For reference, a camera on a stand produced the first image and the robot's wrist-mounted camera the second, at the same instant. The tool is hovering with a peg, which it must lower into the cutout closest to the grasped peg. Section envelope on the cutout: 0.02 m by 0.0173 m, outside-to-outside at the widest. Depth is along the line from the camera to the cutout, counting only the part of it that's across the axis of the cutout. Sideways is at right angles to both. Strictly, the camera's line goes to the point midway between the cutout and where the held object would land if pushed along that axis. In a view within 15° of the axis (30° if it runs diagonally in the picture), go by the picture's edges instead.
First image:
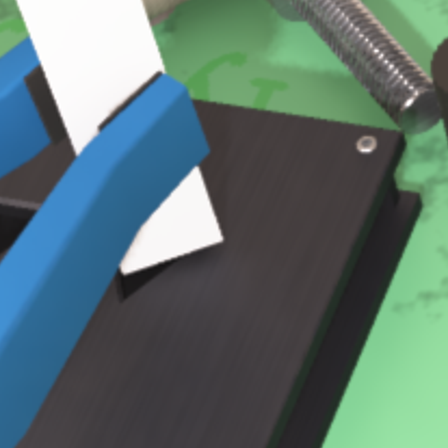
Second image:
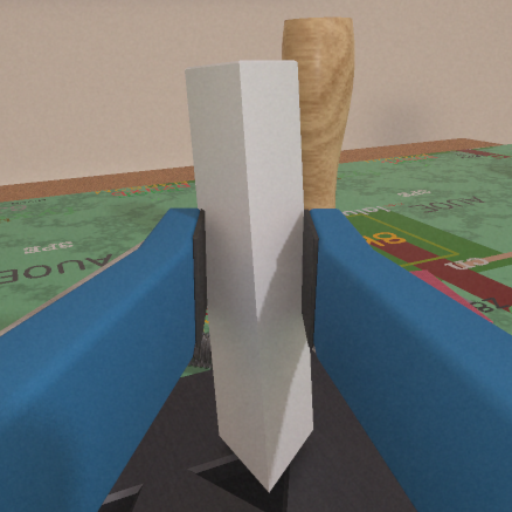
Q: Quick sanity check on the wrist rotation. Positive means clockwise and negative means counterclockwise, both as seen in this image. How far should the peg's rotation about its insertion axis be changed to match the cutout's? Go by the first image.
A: -23.2°
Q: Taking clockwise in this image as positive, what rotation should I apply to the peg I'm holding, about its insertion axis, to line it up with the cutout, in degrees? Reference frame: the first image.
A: -23.2°
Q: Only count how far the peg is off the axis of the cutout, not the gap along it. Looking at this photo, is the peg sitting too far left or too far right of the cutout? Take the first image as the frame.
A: It's sitting too far right.
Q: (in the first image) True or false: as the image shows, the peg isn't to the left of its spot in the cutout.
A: True
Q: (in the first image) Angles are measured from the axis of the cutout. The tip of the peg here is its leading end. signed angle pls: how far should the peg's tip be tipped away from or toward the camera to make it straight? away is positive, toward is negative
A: +2.9°
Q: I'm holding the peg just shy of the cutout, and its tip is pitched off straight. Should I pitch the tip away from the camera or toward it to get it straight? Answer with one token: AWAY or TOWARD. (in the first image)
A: AWAY
